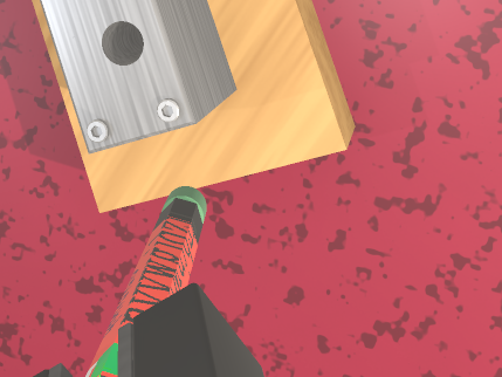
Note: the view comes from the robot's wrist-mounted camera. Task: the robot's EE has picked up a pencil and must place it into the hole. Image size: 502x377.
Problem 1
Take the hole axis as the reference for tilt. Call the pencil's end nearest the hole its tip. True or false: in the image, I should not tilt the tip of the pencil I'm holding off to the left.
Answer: True
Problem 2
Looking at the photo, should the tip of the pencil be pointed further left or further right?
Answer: It should be pointed further right.
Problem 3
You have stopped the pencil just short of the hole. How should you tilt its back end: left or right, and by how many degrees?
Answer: Left, 10°
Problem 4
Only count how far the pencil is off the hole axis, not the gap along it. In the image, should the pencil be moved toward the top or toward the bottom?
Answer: Top
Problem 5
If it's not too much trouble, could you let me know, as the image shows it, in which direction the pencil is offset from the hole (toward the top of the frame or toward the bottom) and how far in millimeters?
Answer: Toward the bottom of the frame, 33.3 mm
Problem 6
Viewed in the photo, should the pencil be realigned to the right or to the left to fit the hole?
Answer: Left
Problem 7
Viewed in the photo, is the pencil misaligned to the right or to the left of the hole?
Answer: Right
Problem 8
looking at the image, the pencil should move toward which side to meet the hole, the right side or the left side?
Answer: the left side
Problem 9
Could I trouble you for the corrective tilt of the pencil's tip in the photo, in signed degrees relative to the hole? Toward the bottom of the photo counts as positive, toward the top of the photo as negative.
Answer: -4°
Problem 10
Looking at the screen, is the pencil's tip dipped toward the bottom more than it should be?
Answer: Yes
